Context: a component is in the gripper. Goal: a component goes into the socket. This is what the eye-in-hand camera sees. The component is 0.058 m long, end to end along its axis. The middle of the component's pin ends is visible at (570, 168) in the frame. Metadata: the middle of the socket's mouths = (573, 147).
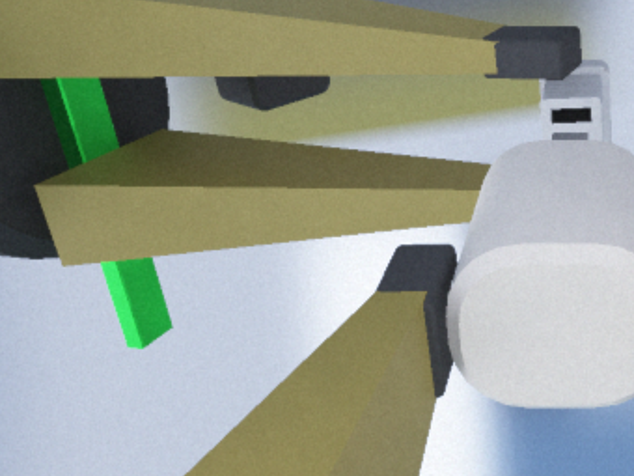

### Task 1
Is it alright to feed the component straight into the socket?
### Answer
No. Roll the component 2.7° counterclockwise, as seen from its tail end. Then push it straight in.
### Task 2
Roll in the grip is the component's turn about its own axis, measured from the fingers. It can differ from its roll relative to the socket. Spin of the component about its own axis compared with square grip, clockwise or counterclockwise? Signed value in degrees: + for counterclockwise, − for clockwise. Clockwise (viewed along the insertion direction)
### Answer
-1.6
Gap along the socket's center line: 11 mm
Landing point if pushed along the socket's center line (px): (573, 149)
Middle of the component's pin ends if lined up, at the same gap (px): (570, 166)
